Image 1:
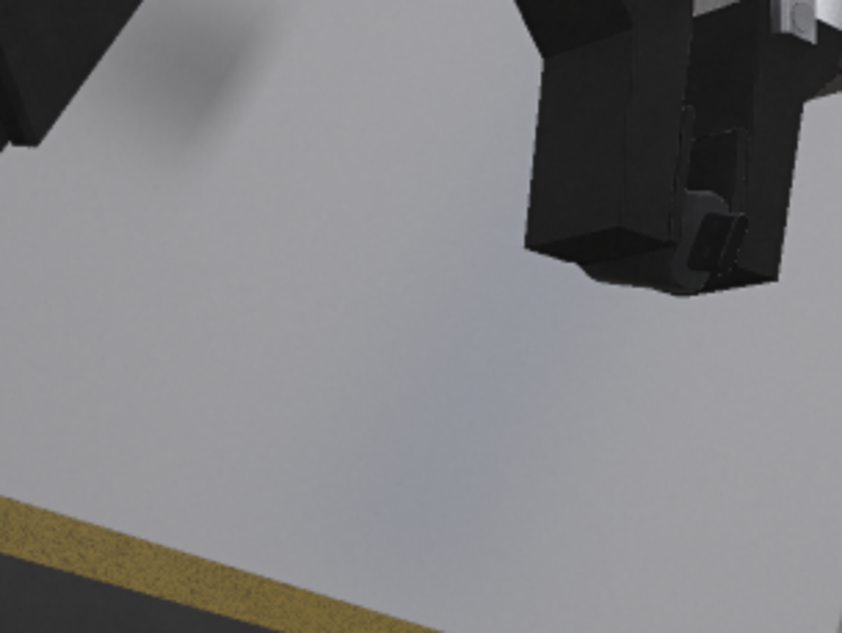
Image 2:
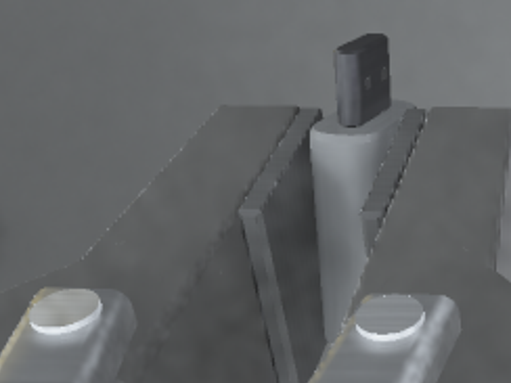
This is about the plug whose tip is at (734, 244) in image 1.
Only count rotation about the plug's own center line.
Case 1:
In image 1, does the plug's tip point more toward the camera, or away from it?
Toward
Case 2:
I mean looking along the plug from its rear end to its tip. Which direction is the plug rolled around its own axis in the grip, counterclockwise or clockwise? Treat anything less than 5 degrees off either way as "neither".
Counterclockwise
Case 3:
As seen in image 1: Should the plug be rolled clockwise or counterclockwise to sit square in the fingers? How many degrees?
Counterclockwise, 10 degrees
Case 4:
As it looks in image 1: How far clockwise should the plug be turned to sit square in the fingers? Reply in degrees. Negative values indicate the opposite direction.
-10
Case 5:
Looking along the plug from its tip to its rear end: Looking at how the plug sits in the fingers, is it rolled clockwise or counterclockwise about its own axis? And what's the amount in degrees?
Clockwise, 10 degrees
